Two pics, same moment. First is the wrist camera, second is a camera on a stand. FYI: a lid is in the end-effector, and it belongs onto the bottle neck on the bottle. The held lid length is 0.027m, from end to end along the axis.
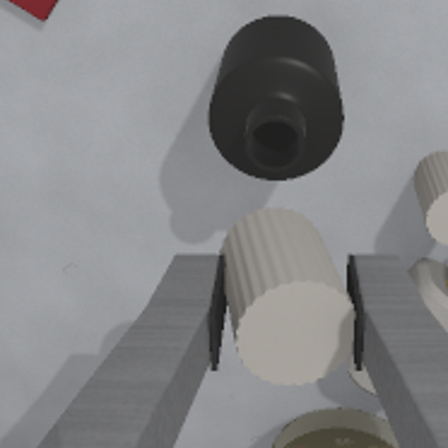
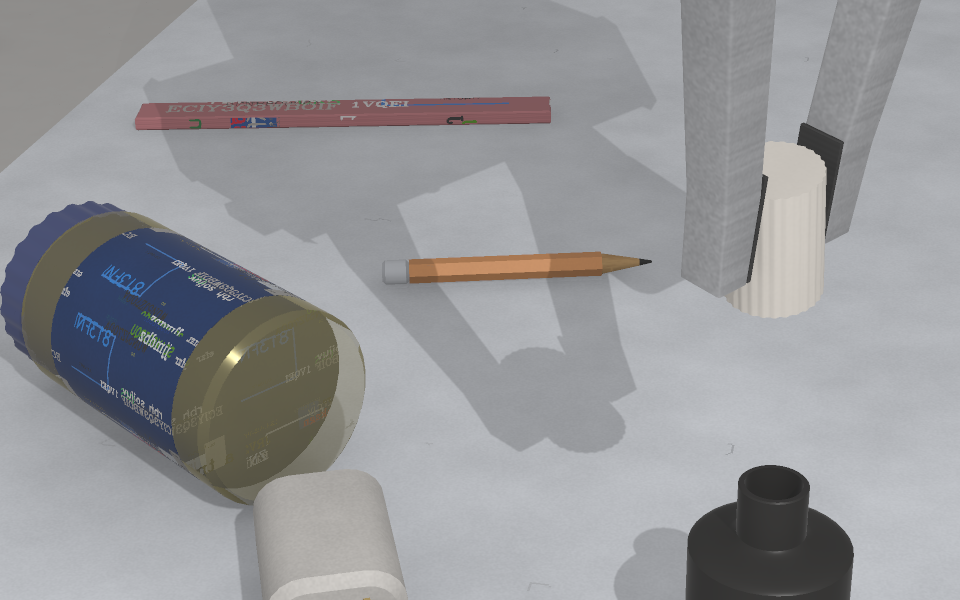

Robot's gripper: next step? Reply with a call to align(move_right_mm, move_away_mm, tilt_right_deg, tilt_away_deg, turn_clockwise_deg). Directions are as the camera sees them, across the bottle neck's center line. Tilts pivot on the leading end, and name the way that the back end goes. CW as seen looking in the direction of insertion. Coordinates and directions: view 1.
align(-0.2, -3.1, -10, 5, 0)
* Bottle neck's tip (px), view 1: x=275, y=144
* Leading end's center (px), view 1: x=271, y=255
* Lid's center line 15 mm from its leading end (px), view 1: x=285, y=296
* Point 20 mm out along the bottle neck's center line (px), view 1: x=273, y=182
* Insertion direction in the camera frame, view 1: [0.00, -0.57, 0.82]
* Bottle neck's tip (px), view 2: x=773, y=483
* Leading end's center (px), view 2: x=772, y=287
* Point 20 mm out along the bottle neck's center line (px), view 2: x=779, y=398
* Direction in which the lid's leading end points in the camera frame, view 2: [0.10, 0.79, 0.60]
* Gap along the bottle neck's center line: 43.7 mm
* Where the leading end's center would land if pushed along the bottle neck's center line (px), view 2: x=761, y=477
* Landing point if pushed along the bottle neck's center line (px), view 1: x=275, y=156
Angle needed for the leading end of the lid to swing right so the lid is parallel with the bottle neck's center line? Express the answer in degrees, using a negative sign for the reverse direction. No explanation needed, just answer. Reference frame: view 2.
-3
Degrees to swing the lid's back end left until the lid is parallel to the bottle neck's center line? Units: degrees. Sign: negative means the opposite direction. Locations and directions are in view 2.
-3
